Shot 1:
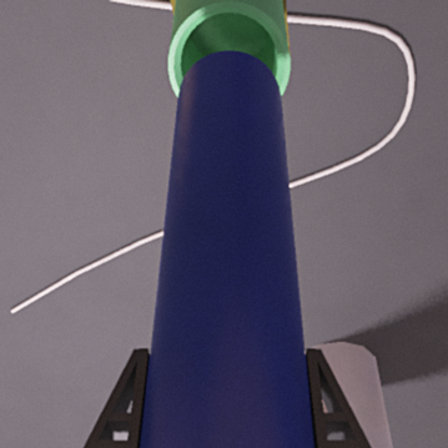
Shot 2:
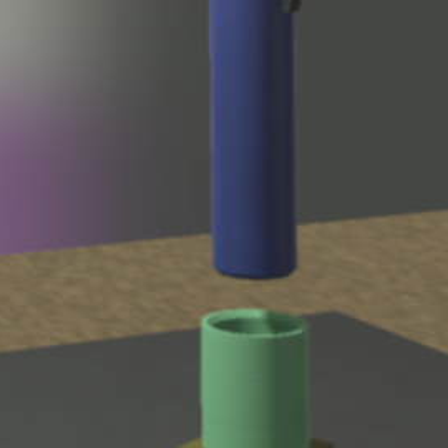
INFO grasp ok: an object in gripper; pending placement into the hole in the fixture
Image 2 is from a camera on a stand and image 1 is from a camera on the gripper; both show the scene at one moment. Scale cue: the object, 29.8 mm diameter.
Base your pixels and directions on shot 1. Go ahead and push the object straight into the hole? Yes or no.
Yes. It's lined up and straight, so push it straight in.
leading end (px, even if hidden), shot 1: [229, 101]
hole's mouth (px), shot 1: [229, 69]
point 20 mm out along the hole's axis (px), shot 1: [229, 104]
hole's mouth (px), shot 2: [254, 322]
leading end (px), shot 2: [254, 272]
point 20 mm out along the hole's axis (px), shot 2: [254, 266]
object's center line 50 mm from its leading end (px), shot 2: [253, 131]
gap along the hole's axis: 18.2 mm
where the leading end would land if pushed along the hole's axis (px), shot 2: [254, 322]
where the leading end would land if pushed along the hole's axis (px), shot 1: [229, 69]
